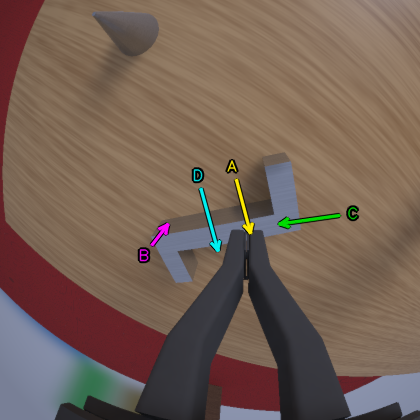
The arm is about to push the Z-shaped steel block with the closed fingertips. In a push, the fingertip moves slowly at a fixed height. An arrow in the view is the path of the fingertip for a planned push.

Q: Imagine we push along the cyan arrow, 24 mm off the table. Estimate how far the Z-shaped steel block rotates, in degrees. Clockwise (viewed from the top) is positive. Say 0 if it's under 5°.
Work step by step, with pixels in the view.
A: The push goes from [201, 189] to [217, 250].
In the view, it goes mostly down.
The center of mass is at [223, 225]. Projected to the push's height, it's at [222, 229].
The push's line passes left of the center of mass.
Pushing down, left of the center of mass, turns it counterclockwise.
Answer: -16
